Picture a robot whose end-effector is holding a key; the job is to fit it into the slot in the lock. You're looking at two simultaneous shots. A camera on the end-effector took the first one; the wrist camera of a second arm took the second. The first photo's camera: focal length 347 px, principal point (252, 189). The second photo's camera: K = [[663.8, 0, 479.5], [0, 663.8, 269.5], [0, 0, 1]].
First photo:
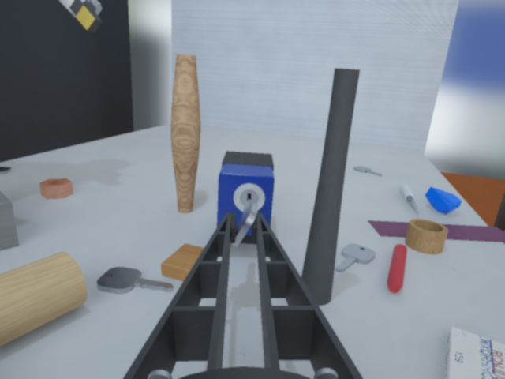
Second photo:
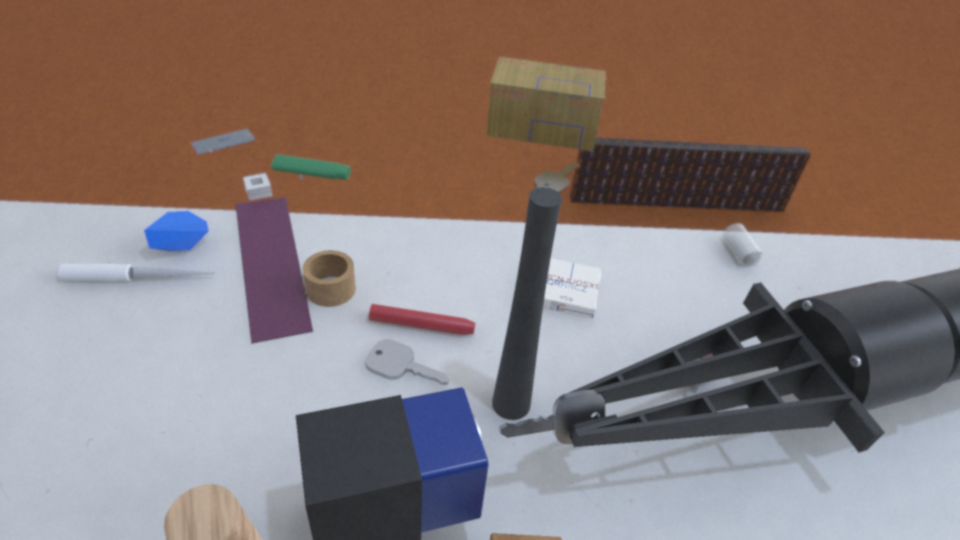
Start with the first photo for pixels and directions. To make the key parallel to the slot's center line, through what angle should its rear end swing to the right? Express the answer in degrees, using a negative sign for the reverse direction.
3

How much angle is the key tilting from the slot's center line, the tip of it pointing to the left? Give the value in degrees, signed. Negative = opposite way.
-3

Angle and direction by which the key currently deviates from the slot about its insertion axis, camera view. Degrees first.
27° clockwise

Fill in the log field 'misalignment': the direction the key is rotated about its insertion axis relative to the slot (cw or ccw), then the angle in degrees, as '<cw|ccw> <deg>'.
cw 27

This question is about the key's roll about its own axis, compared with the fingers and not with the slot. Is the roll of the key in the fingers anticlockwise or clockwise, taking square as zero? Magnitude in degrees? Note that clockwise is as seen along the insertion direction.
30 degrees clockwise

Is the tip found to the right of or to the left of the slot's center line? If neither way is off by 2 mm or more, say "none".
none

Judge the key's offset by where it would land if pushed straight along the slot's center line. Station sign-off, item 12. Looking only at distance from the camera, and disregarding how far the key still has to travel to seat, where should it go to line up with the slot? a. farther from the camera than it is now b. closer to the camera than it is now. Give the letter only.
a

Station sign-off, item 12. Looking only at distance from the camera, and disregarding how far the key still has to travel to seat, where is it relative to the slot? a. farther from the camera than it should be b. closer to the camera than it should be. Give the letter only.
b
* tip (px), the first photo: (249, 201)
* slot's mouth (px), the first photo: (249, 198)
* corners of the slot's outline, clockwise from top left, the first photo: (247, 193), (251, 193), (250, 203), (246, 203)
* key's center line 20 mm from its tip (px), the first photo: (246, 212)
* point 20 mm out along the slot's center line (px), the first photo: (248, 209)
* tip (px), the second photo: (499, 430)
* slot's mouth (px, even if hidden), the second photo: (476, 437)
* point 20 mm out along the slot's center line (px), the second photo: (520, 428)
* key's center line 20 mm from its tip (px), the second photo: (544, 422)
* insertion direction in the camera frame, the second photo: [-0.96, 0.14, -0.25]
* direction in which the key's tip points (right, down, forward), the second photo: [-0.97, 0.10, -0.22]
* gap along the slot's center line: 1.03 cm
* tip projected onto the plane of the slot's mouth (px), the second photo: (476, 435)
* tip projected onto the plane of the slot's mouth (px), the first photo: (249, 195)
